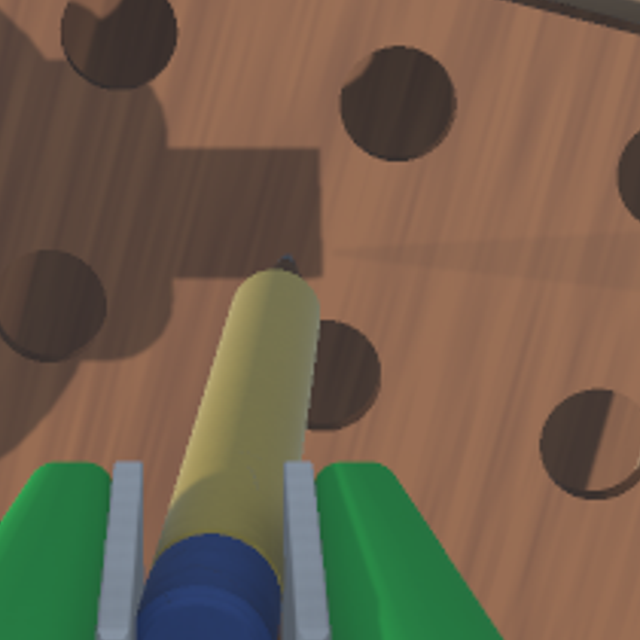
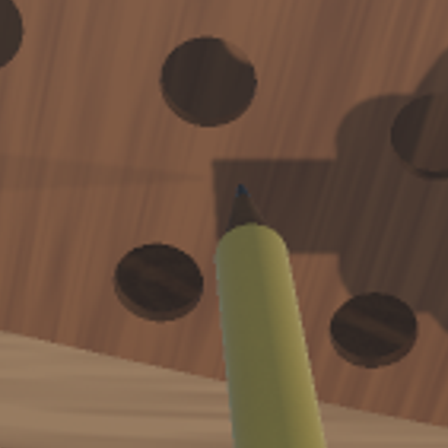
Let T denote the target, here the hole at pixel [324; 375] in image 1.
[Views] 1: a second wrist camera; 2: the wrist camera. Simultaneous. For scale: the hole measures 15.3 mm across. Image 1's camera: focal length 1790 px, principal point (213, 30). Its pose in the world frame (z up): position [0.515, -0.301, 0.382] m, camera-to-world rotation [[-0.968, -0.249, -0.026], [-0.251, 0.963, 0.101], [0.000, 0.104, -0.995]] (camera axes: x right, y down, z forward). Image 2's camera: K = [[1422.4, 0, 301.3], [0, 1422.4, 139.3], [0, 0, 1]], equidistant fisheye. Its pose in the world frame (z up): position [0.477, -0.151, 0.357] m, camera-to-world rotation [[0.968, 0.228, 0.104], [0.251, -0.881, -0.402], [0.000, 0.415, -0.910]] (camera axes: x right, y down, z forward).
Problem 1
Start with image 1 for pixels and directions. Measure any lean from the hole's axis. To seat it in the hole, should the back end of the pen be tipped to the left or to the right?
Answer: right
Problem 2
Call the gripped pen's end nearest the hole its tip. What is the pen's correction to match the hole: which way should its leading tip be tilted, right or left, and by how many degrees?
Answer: Left, 6.0 degrees
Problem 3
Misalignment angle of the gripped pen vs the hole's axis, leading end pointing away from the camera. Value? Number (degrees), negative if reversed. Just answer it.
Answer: -0.9
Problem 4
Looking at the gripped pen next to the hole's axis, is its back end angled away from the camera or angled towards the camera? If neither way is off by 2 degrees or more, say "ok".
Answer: ok
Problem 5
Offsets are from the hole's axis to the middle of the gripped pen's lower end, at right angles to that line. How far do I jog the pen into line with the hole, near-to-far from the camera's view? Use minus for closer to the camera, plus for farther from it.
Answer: +17.3 mm
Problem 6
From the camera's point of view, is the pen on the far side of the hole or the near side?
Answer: The near side
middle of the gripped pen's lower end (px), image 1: (287, 258)
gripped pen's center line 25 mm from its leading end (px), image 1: (275, 315)
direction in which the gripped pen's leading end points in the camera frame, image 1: [0.10, -0.14, 0.99]
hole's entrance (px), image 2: (208, 82)
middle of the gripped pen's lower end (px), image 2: (241, 187)
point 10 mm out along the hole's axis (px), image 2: (203, 107)
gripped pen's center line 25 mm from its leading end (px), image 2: (251, 259)
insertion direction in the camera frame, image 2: [0.00, -0.42, 0.91]
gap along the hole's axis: 3.2 mm
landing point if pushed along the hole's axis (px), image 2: (241, 178)
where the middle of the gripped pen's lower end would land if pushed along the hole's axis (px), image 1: (286, 252)
